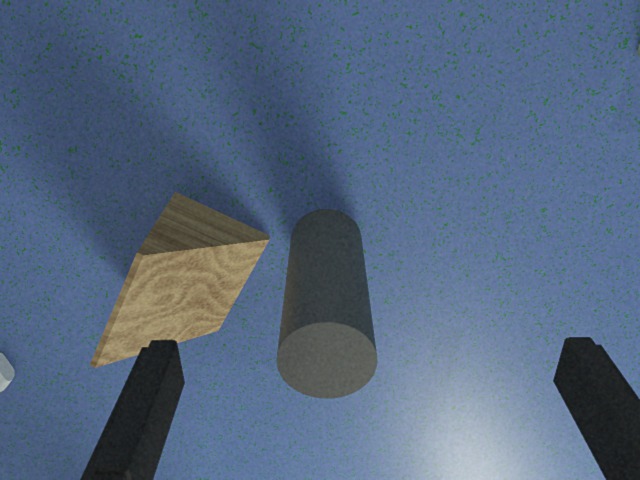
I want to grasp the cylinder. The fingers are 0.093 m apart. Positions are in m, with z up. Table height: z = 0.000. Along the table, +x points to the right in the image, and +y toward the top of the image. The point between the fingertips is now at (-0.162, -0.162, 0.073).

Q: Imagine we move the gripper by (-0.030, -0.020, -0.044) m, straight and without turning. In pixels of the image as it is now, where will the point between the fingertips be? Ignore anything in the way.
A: (268, 315)

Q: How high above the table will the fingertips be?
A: 0.030 m

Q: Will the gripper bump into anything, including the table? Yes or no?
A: Yes
